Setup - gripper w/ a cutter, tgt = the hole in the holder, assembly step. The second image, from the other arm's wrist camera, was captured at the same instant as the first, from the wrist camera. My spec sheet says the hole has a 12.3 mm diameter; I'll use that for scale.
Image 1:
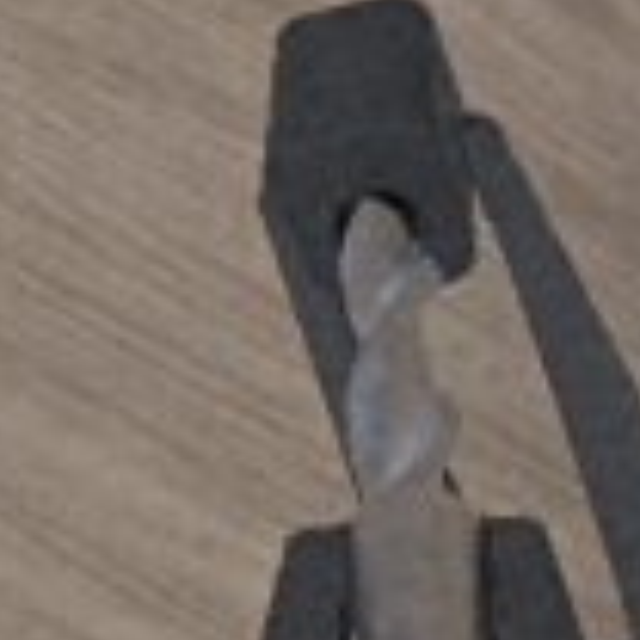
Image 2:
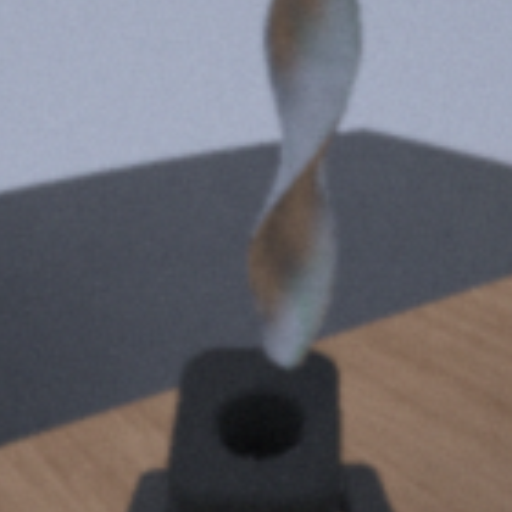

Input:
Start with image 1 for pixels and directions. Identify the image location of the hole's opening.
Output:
(380, 229)
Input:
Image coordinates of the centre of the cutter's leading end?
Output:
(387, 234)
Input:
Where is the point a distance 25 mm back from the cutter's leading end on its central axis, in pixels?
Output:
(397, 348)
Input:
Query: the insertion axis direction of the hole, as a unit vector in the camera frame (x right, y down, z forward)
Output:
[0.09, -0.77, 0.63]
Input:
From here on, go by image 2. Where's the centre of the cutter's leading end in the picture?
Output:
(281, 345)
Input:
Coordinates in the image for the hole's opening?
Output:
(260, 422)
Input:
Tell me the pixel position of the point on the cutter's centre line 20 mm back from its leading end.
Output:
(297, 203)
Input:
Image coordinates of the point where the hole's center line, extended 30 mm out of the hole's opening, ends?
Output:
(250, 236)
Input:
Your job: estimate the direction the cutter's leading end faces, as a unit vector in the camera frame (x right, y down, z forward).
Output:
[-0.02, 0.84, 0.54]
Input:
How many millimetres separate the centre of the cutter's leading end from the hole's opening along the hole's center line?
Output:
8 mm
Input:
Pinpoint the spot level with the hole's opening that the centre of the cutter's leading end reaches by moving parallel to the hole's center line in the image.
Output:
(282, 389)
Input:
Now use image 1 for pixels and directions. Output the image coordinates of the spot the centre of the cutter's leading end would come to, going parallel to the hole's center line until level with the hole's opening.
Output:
(387, 190)
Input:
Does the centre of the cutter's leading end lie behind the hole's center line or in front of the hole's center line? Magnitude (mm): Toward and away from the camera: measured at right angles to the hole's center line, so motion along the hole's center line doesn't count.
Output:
7 mm in front
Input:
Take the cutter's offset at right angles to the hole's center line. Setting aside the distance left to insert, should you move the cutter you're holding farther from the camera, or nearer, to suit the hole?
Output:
Farther
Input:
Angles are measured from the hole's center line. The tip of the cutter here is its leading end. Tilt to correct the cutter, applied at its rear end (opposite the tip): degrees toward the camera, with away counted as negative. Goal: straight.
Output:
-15°
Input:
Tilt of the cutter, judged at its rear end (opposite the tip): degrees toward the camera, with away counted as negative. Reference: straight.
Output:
15°
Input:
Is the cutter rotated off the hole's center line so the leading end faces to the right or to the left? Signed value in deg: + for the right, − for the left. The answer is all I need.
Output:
-3
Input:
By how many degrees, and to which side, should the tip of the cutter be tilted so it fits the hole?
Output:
3° to the right
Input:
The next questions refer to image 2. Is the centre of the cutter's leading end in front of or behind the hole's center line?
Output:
Behind
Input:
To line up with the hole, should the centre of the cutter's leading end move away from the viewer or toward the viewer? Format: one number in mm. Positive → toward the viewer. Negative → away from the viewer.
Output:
6
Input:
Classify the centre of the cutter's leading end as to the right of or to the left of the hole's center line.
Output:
Right
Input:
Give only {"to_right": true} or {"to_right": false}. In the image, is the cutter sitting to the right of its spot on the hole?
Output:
{"to_right": true}
